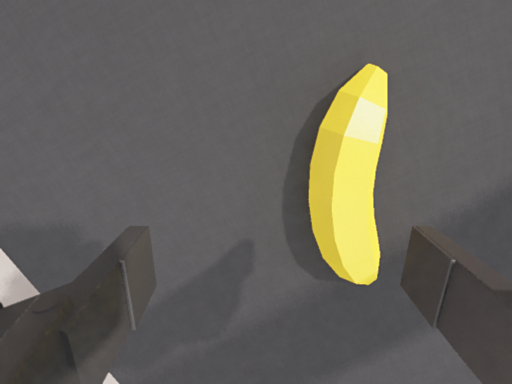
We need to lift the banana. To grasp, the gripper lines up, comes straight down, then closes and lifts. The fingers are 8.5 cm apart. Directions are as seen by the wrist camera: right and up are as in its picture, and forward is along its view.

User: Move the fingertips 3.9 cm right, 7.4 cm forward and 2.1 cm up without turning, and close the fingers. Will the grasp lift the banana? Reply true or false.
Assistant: true

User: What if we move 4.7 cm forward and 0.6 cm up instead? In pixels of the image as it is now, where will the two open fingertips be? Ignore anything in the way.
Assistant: (186, 222) and (357, 223)

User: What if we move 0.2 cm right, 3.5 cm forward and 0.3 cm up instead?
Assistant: (186, 233) and (371, 233)
